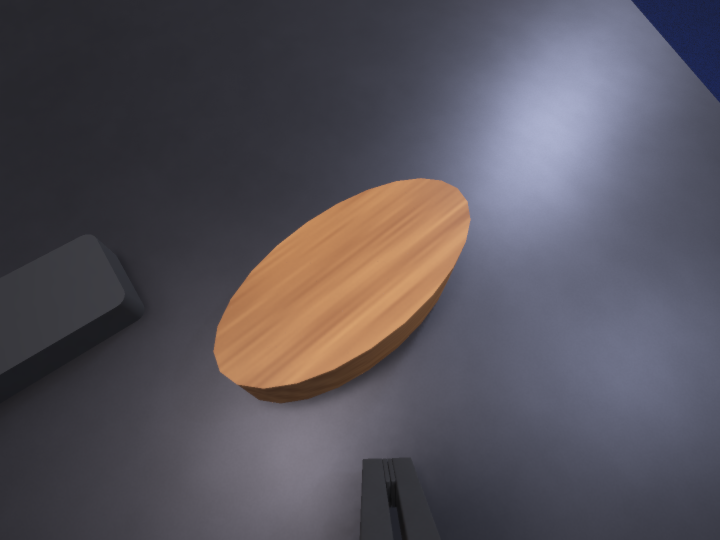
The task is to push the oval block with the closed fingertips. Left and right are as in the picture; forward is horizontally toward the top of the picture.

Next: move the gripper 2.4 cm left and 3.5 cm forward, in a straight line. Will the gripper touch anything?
Yes.

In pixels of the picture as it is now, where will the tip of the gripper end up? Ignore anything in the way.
[326, 374]

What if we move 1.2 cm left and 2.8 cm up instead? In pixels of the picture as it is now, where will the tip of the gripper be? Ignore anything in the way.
[351, 470]

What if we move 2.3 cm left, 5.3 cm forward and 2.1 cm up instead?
[324, 314]

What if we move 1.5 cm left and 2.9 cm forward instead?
[347, 388]

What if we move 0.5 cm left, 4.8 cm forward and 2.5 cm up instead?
[373, 323]
